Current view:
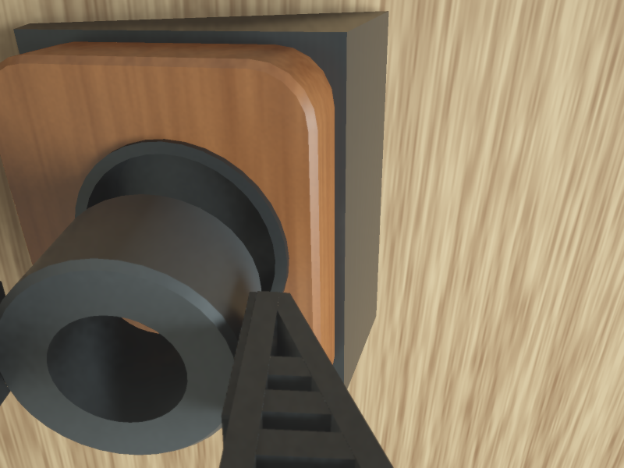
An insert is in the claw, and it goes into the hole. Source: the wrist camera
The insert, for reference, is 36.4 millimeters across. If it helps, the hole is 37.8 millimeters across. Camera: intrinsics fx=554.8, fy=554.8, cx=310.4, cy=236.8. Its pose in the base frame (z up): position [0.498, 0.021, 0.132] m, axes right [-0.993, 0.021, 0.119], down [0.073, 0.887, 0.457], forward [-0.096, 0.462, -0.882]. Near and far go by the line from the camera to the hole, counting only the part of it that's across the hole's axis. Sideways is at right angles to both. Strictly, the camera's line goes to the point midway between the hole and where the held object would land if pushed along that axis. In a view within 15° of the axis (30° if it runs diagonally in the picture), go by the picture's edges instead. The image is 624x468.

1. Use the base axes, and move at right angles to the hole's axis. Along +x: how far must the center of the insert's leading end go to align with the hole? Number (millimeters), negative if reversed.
0
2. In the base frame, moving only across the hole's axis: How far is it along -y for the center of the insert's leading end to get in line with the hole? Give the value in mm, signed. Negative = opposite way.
3
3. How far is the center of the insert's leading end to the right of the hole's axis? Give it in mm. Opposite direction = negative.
2
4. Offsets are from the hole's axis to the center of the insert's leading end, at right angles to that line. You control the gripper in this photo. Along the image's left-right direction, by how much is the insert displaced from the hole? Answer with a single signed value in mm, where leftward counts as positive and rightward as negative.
-2 mm
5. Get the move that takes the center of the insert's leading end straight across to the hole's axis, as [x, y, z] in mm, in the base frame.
[-0.2, -3.1, 0.1]
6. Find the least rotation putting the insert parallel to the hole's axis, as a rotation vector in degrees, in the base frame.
[1, 11, 0]
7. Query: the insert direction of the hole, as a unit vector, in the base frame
[-0.34, 0.00, -0.94]
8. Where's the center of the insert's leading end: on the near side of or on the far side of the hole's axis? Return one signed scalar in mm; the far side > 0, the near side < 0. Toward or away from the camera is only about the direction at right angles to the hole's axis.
2
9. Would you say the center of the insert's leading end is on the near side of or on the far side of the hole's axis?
Far side
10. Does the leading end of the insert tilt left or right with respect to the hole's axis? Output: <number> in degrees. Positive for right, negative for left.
-9
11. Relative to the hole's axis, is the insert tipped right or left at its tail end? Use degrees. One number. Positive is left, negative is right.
-9
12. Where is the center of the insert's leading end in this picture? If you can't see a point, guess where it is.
x=158, y=288
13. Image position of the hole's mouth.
x=177, y=250
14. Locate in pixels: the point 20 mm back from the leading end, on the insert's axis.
x=120, y=366
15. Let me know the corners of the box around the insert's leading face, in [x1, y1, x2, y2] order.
[54, 195, 261, 367]
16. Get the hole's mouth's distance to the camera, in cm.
10.6 cm
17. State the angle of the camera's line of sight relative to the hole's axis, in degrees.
39°
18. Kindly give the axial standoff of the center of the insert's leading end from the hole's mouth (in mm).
8 mm
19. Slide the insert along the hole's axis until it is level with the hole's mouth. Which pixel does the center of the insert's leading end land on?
x=178, y=265
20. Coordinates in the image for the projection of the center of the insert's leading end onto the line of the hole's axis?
x=157, y=273
